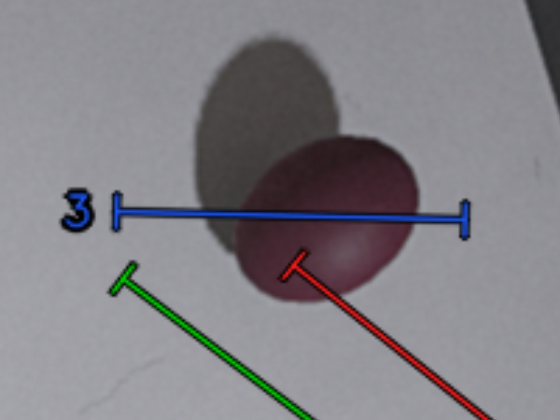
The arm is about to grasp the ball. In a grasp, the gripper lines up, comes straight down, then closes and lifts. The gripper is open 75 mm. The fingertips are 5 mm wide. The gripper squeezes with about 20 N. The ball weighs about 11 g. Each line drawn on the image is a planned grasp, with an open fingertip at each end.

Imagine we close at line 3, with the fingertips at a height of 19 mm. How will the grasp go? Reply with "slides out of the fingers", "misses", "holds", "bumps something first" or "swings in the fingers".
holds
